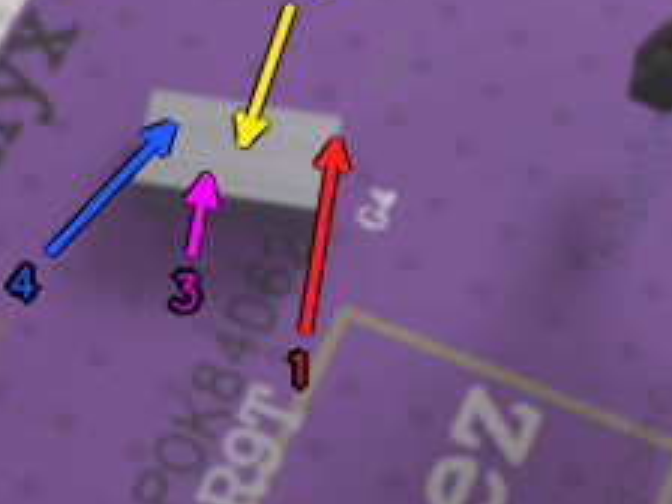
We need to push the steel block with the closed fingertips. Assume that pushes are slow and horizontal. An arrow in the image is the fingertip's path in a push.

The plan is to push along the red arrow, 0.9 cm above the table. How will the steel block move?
It slides, and turns counterclockwise by about 50° (seen from above).
